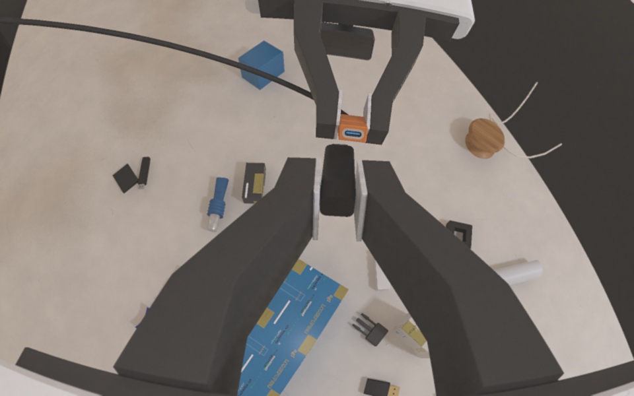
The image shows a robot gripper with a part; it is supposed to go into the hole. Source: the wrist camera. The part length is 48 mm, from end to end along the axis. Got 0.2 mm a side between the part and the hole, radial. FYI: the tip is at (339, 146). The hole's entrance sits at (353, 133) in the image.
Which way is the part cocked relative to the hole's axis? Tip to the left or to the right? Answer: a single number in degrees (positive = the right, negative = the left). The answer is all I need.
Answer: 2

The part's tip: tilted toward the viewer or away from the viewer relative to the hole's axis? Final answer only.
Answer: Toward

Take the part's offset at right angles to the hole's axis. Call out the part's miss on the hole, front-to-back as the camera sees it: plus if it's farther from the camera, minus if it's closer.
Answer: -1 mm

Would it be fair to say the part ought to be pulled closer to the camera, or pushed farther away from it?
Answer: pushed

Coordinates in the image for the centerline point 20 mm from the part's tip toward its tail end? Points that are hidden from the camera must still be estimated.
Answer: (338, 167)

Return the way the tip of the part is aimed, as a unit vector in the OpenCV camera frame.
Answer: [0.07, -0.53, 0.84]

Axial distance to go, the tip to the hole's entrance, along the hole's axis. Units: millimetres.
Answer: 21 mm

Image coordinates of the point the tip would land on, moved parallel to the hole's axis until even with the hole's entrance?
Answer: (339, 132)

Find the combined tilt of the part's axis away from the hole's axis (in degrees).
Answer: 5
